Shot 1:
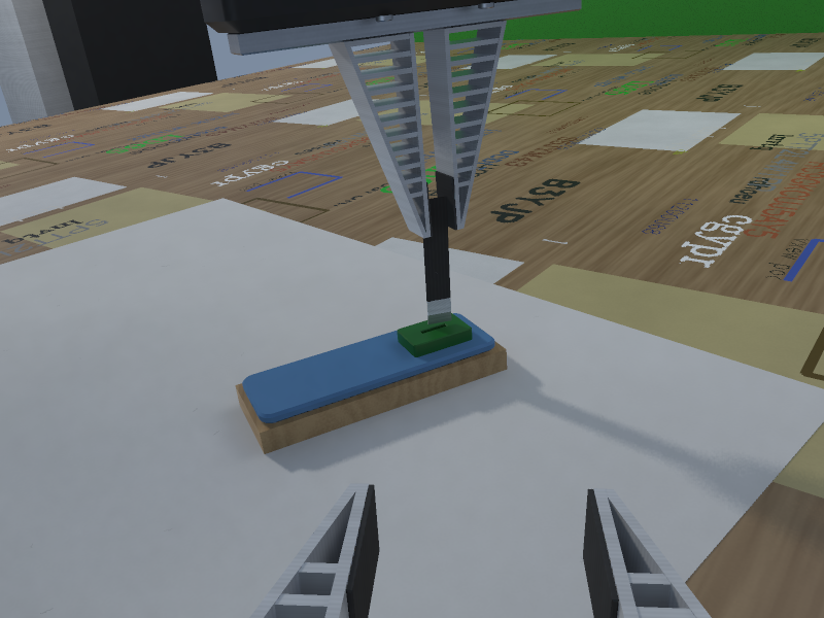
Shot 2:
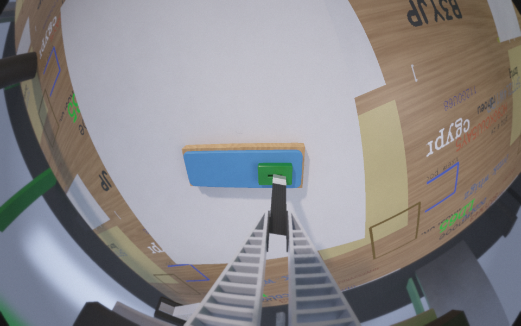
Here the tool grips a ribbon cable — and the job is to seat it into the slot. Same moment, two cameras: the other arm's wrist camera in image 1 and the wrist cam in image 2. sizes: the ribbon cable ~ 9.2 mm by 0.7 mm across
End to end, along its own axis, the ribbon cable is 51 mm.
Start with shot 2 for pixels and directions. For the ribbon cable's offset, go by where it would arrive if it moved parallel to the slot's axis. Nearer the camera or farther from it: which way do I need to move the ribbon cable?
Farther from it.

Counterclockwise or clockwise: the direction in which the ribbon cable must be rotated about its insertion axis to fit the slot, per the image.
counterclockwise

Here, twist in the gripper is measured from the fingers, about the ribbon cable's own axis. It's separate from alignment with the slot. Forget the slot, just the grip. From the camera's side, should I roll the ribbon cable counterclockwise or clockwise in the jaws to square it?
counterclockwise

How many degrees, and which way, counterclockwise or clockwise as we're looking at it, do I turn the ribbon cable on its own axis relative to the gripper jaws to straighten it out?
13 degrees counterclockwise

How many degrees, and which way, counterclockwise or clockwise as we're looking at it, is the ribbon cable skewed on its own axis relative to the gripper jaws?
13 degrees clockwise

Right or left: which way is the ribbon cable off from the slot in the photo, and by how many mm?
Right, 3.2 mm

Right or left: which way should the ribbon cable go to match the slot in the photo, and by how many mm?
Left, 3.2 mm

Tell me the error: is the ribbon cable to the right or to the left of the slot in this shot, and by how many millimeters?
To the right, 3.2 millimeters

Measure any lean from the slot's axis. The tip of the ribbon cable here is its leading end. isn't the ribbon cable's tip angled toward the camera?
yes
